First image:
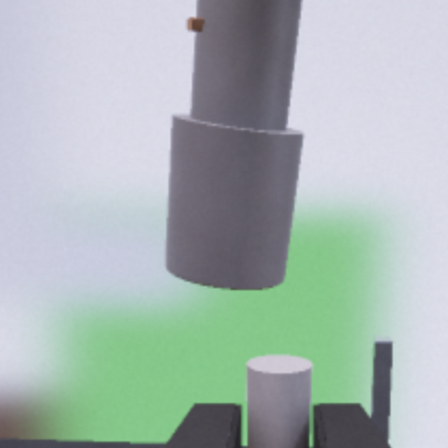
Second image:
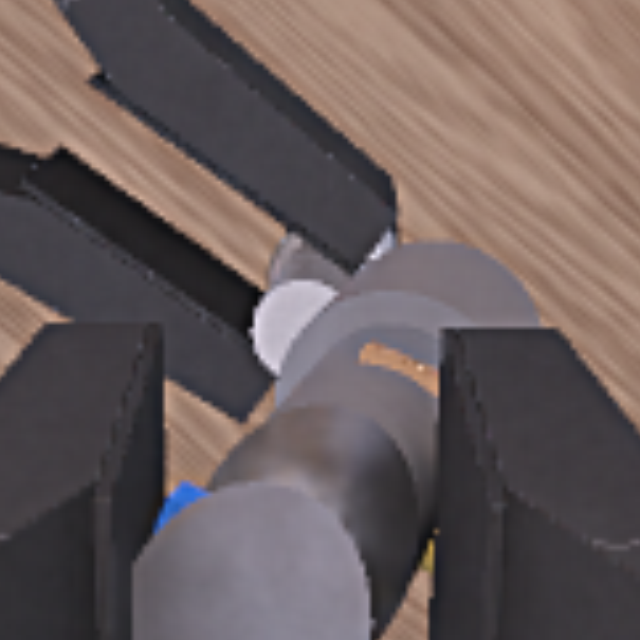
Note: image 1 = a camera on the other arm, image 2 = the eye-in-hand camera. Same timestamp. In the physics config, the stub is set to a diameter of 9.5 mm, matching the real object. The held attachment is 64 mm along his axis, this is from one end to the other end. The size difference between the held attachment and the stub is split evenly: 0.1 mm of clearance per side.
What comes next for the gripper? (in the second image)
Tilt the held attachment's tail end 8.1° right and 2.2° up in the image, pivoting on its leading end. Shift the held attachment 12.1 mm left and 1.3 mm down in the image. Then slide it straight on.
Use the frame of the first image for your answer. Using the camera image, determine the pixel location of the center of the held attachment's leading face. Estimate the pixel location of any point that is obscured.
(225, 272)
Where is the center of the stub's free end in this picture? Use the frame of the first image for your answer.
(279, 363)
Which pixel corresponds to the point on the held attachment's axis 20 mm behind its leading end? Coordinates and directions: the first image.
(238, 125)
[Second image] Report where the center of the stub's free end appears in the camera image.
(304, 332)
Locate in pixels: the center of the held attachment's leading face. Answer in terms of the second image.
(436, 346)
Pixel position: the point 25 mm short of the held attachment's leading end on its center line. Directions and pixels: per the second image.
(380, 431)
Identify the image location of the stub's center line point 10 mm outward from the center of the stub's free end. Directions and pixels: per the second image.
(293, 355)
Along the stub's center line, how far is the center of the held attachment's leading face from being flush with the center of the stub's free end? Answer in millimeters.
11.3 mm
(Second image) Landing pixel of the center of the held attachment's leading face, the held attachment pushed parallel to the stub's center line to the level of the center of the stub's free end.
(438, 320)
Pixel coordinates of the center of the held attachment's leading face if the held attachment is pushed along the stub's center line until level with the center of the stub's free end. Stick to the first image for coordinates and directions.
(226, 347)
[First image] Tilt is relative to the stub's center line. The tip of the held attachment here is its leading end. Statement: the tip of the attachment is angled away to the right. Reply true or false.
false
